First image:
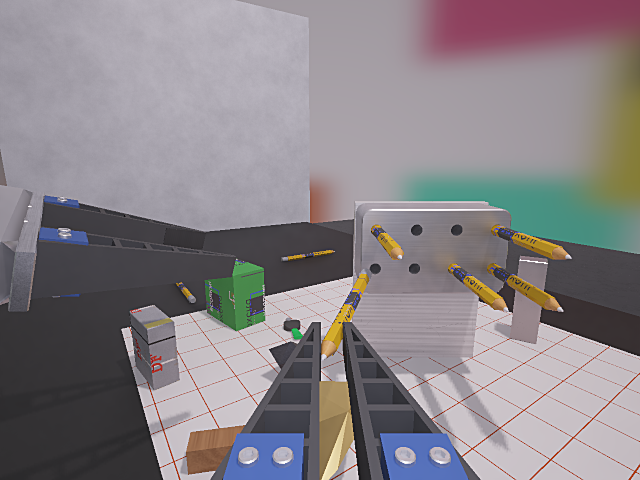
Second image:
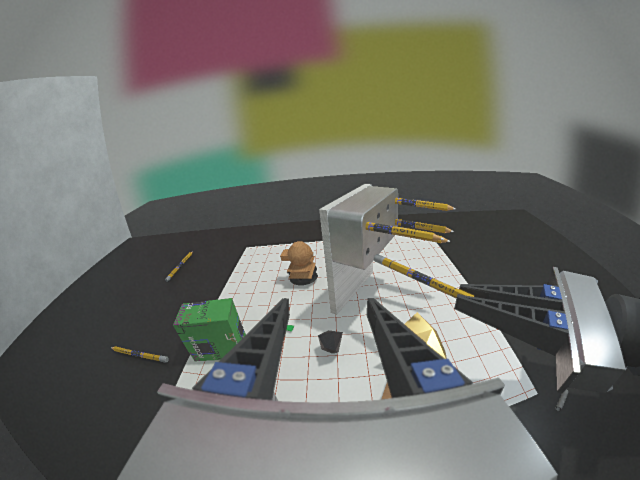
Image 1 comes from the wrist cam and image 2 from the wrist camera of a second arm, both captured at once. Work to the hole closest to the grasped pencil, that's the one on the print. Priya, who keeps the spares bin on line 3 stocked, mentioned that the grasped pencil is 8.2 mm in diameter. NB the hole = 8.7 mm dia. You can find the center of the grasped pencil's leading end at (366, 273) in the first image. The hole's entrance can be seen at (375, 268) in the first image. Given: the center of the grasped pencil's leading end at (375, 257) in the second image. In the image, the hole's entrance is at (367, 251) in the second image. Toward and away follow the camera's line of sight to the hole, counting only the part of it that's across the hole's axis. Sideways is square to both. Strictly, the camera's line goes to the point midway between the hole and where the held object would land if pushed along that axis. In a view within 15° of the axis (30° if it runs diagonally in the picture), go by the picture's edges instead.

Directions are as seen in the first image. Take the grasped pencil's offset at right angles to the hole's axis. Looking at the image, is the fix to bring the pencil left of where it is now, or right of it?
The fix is to bring it right.
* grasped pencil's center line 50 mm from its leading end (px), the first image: (353, 299)

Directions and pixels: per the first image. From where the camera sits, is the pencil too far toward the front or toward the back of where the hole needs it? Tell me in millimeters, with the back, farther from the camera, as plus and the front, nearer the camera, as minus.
-4.2 mm

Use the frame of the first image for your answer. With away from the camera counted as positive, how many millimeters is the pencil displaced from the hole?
-4.2 mm
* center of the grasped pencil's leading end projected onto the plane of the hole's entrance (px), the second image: (364, 254)
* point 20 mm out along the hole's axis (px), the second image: (385, 255)
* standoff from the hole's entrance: 13.0 mm
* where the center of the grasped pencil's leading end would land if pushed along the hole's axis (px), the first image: (364, 268)
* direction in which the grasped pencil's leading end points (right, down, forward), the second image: [-0.62, -0.29, 0.73]
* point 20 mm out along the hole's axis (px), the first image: (379, 277)
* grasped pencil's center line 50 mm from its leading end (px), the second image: (416, 275)

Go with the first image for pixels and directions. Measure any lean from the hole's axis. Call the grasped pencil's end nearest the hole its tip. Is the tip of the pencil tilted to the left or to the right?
The tip is tilted to the right.

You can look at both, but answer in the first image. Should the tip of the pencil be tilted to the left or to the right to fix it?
The tip should be tilted to the left.

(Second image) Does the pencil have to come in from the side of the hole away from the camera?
No

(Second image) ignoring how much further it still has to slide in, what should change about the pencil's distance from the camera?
make it farther
